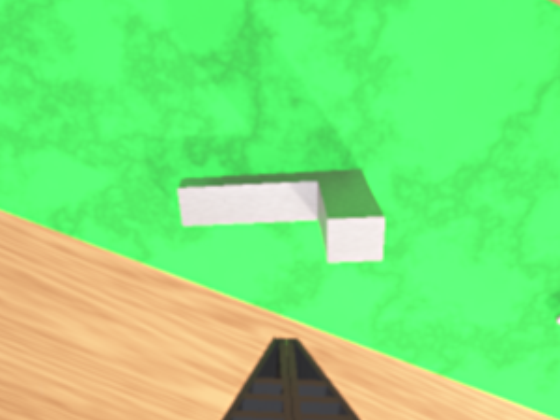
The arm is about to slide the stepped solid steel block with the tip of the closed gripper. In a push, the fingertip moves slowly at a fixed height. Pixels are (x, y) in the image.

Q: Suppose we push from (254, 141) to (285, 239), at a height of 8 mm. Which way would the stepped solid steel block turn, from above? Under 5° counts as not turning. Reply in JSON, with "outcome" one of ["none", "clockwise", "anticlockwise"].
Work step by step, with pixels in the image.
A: In the image, it goes mostly down.
The center of mass is at (302, 206). Projected to the push's height, it's at (301, 195).
The push's line passes left of the center of mass.
Pushing down, left of the center of mass, turns it counterclockwise.
Answer: {"outcome": "anticlockwise"}
